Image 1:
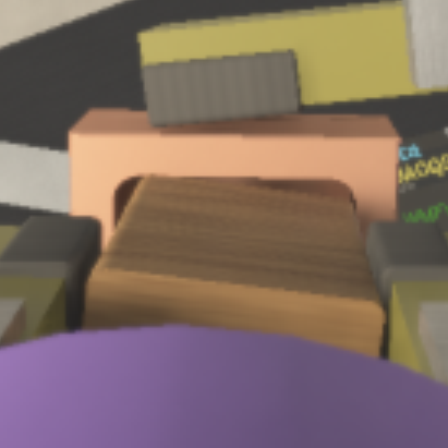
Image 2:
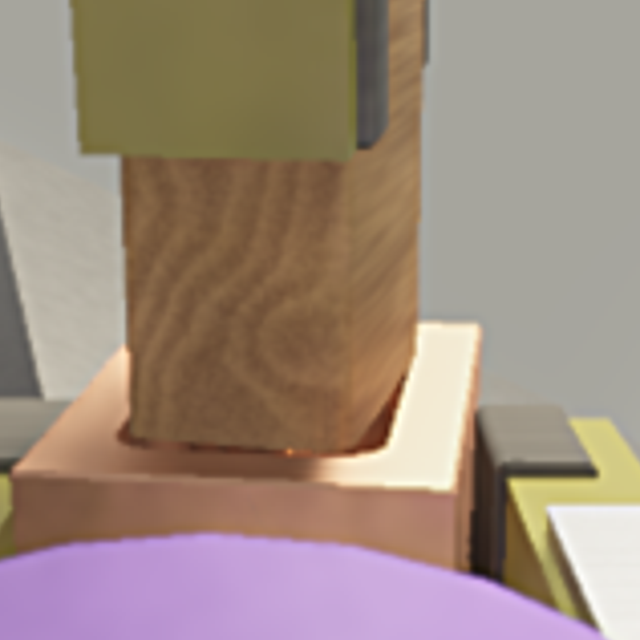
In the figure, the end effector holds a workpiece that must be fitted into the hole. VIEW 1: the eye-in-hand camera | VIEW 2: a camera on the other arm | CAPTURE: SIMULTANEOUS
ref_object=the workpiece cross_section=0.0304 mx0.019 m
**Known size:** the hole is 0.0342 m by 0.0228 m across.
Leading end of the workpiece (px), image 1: (240, 251)
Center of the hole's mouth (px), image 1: (234, 255)
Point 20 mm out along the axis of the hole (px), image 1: (230, 293)
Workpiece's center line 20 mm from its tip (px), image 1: (236, 288)
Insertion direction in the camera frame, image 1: [-0.08, -0.20, 0.98]
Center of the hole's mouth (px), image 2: (279, 387)
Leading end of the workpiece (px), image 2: (285, 389)
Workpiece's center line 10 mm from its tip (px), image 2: (284, 281)
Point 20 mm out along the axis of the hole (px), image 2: (277, 169)
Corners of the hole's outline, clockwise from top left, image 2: (194, 330), (419, 339), (385, 459), (104, 447)
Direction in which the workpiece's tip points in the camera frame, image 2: [-0.03, 0.95, 0.30]
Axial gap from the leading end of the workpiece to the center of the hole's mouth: 0.1 mm
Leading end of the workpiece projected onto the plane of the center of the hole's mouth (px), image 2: (285, 390)
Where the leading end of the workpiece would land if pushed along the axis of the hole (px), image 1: (240, 250)
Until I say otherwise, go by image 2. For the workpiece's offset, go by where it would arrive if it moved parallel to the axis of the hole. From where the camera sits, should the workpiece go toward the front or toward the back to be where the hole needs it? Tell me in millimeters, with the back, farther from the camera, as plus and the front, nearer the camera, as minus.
+0.9 mm
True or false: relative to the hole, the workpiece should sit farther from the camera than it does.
True
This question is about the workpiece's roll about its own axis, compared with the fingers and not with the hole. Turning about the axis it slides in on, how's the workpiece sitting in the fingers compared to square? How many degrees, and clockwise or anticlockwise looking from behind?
7 degrees clockwise
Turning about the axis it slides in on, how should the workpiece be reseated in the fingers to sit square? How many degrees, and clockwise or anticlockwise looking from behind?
7 degrees anticlockwise
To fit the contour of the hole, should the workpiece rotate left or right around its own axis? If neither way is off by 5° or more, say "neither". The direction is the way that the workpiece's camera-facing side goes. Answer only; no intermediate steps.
Right
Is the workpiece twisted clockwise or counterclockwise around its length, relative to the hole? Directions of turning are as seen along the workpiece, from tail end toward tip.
Clockwise
